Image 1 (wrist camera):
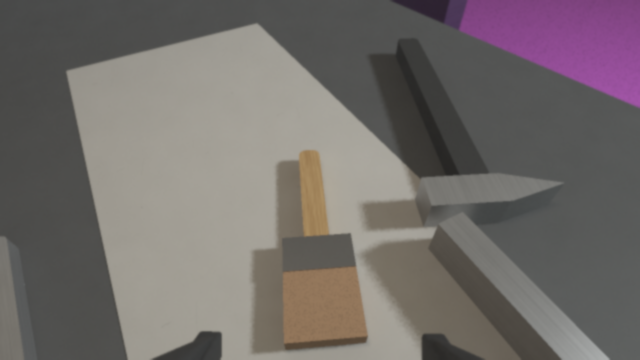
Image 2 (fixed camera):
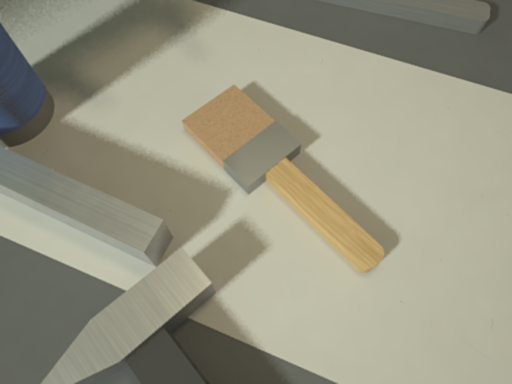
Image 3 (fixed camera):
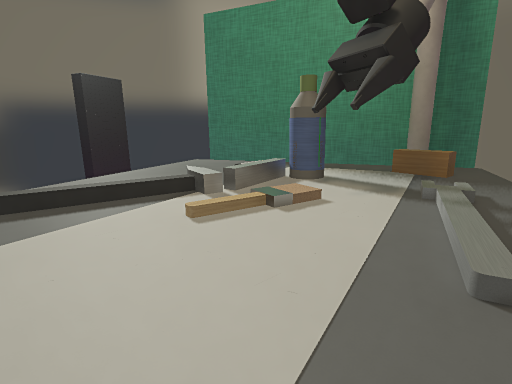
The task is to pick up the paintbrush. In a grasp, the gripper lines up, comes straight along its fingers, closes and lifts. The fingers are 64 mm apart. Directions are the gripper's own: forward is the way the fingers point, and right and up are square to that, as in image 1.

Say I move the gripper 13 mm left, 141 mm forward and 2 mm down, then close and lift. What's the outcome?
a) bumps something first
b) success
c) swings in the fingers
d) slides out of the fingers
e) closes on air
a

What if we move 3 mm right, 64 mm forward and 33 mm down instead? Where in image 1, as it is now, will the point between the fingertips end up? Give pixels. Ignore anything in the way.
(328, 345)
